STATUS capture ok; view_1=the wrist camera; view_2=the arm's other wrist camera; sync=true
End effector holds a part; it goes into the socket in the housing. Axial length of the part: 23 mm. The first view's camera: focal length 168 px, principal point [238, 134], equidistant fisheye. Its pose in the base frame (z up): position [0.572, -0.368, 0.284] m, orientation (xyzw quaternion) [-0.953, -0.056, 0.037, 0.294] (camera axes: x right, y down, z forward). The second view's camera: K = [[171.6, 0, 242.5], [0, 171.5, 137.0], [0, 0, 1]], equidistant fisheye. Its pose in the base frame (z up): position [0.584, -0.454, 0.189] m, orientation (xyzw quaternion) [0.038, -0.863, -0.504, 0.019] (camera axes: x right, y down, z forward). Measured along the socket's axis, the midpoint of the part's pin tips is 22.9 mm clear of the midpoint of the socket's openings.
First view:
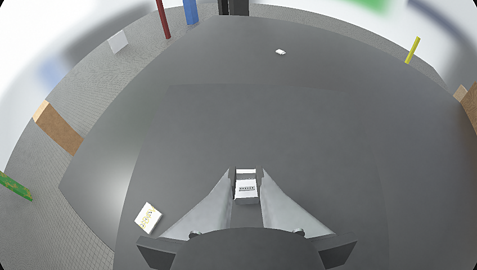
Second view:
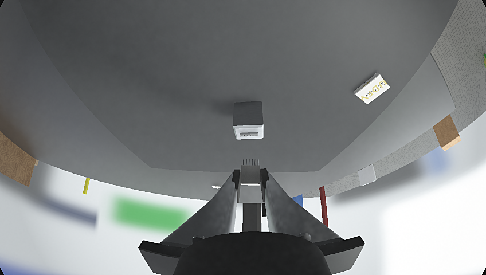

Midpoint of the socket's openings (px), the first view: [246, 188]
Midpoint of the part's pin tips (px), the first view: [245, 178]
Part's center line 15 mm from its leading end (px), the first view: [245, 174]
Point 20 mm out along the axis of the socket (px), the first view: [246, 182]
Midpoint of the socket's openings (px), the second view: [248, 135]
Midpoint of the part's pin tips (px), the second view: [250, 159]
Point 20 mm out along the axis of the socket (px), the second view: [249, 155]
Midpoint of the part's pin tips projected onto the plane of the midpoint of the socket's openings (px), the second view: [250, 137]
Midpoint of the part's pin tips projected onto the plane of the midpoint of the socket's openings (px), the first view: [245, 185]

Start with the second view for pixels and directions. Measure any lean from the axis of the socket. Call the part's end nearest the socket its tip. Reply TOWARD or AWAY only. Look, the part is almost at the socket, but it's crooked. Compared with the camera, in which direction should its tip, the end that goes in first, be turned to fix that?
TOWARD

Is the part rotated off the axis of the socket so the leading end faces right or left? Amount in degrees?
2° right

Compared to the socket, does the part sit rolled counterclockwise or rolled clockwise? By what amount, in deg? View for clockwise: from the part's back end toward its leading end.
3° clockwise

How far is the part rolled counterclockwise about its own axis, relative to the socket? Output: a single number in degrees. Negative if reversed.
-3

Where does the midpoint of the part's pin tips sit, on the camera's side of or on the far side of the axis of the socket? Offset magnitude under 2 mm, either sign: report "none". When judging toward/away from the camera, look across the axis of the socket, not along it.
Far side

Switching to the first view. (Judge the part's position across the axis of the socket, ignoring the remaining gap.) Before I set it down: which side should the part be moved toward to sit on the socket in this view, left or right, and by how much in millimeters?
Right, 1.6 millimeters

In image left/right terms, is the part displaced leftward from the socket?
Yes

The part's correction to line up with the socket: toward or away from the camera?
Toward

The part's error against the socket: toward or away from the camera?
Away
